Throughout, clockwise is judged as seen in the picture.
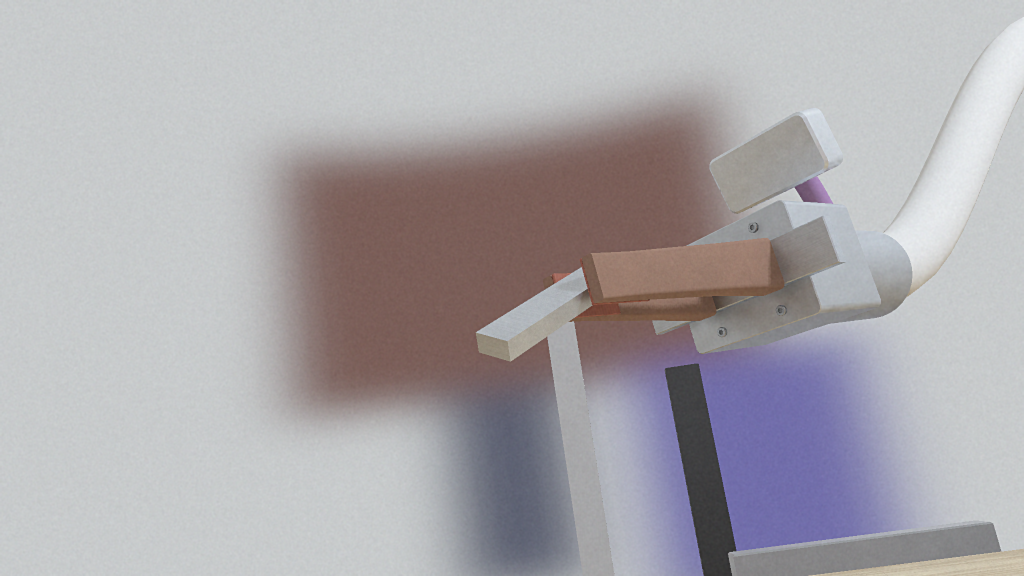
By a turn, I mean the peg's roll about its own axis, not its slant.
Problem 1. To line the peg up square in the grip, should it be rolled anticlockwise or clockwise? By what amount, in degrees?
31° anticlockwise
